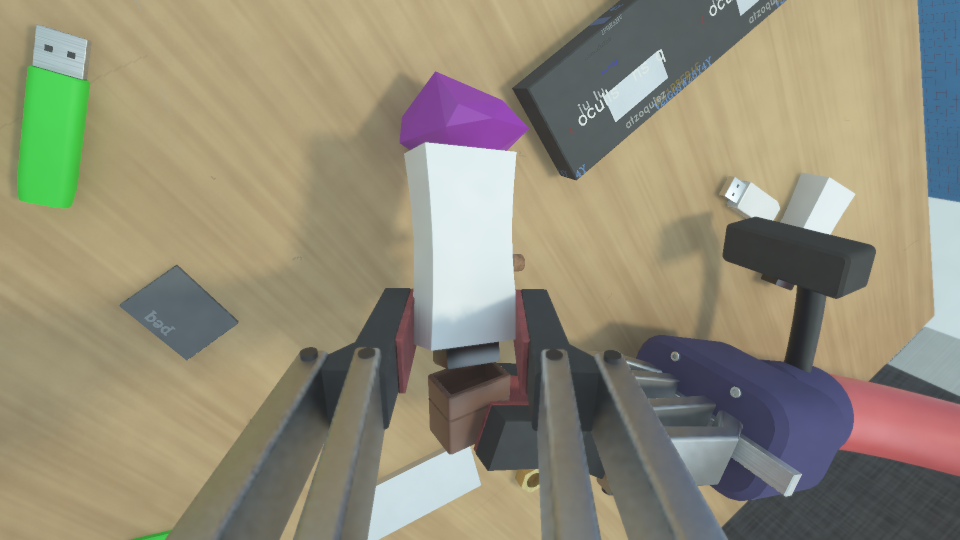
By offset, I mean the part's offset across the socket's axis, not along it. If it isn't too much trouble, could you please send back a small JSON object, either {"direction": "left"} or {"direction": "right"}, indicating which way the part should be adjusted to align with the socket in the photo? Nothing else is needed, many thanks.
{"direction": "right"}
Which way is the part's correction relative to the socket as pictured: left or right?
Right
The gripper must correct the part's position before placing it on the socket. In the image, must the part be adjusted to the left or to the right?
To the right
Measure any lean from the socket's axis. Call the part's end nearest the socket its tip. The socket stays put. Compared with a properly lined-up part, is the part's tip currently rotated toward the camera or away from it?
The tip is rotated 22° toward the camera.
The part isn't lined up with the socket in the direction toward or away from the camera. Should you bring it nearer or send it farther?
Nearer
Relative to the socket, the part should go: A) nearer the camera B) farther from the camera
A
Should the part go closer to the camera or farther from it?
Closer
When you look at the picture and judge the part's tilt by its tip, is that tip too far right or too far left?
The tip is too far right.
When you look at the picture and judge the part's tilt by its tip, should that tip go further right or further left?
The tip should go further left.
